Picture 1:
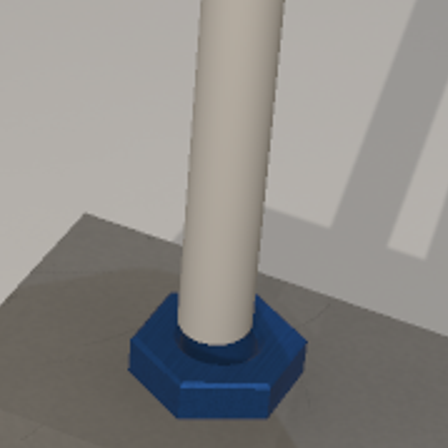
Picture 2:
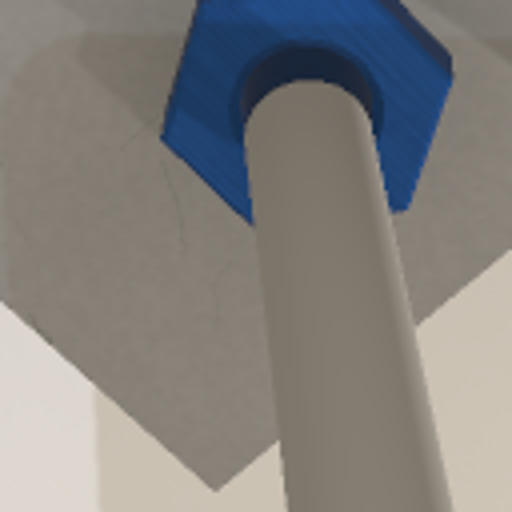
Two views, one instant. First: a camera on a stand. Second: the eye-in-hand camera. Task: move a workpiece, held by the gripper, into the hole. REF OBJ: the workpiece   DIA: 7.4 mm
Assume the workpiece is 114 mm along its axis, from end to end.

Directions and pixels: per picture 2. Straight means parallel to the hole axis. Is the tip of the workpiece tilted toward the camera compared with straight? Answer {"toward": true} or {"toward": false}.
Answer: {"toward": true}

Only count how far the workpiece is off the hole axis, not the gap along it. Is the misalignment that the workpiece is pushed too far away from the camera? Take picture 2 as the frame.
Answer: Yes

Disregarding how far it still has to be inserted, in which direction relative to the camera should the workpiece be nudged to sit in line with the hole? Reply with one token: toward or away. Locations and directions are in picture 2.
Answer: toward

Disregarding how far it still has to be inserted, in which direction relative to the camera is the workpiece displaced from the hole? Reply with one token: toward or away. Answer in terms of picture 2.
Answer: away

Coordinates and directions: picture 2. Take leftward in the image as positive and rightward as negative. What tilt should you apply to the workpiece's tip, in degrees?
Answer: -4°
